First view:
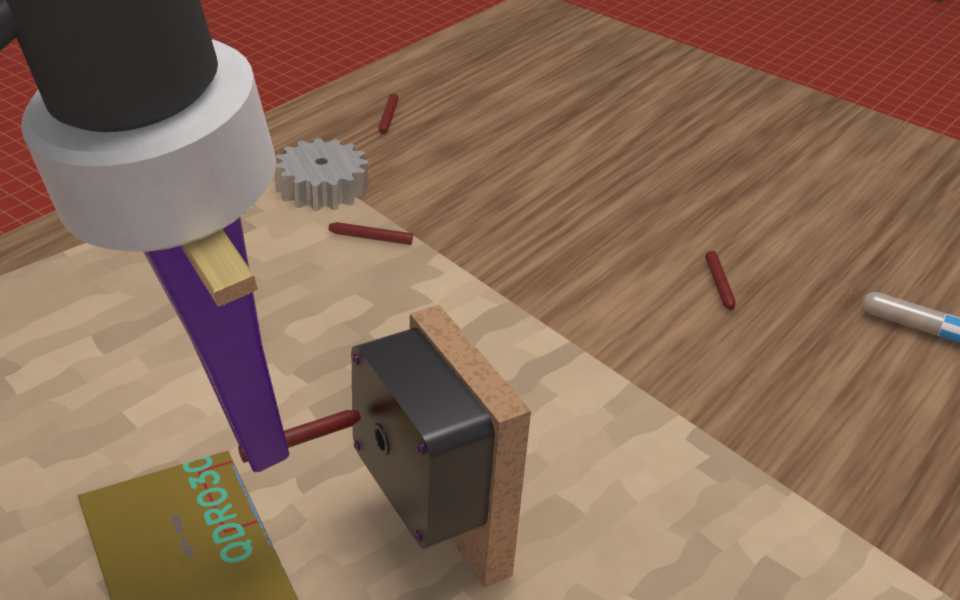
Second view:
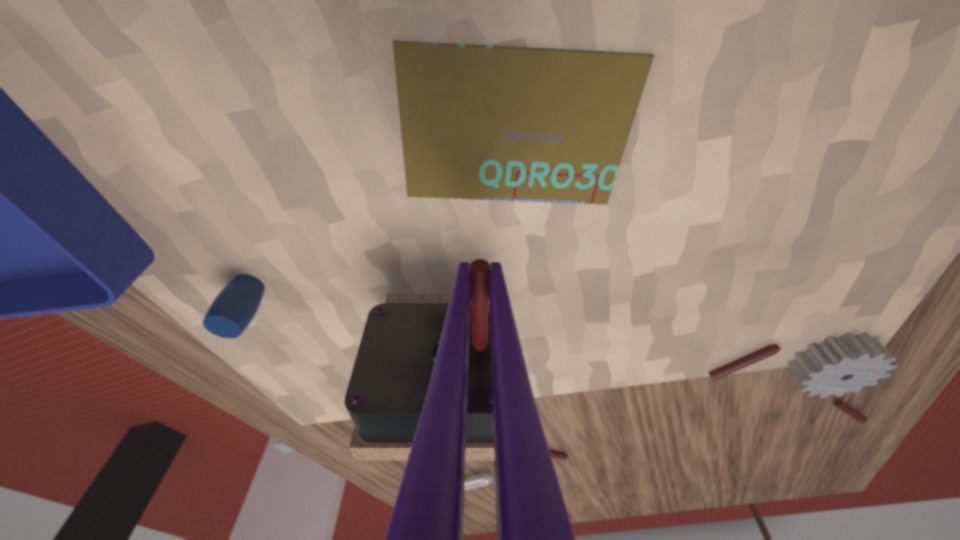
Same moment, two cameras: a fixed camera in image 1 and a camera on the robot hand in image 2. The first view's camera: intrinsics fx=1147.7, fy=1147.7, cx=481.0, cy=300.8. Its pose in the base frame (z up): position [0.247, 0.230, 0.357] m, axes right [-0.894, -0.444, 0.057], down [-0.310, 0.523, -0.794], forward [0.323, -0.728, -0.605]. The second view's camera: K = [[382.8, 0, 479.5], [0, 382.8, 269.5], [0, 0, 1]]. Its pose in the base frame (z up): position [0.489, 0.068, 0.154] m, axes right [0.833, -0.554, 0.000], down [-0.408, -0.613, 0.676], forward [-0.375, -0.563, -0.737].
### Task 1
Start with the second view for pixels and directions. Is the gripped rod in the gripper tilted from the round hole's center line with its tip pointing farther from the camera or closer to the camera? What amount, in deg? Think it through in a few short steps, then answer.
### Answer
If it were straight, the gripped rod would be seen about 36° from end-on
It's seen about 36° from end-on
Its rear end leans 36 - 36 = 0°
So: 0°
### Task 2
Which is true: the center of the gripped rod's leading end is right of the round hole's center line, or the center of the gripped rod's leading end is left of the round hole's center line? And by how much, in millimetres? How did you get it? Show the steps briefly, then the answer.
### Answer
Tip at [479, 347], round hole at [443, 349]
Gap along the axis ≈ 1.2 mm
Pushed straight in, it lands at [479, 349]
Its miss has a component of 37.0 px right
Scale that way ≈ 2.37 px/mm
Offset = 37.0 / 2.37 = 15.6 mm
So: 15.6 mm right
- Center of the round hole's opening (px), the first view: [379, 439]
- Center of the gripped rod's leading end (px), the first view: [358, 414]
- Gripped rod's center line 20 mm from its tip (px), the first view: [309, 431]
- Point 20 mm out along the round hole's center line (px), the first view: [329, 457]
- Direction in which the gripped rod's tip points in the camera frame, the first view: [0.87, -0.26, 0.43]
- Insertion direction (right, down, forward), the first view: [0.87, -0.26, 0.43]
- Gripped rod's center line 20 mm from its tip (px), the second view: [479, 316]
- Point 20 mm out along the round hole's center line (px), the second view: [439, 318]
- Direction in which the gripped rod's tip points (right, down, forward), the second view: [0.00, 0.74, 0.68]
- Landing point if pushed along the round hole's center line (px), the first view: [361, 413]
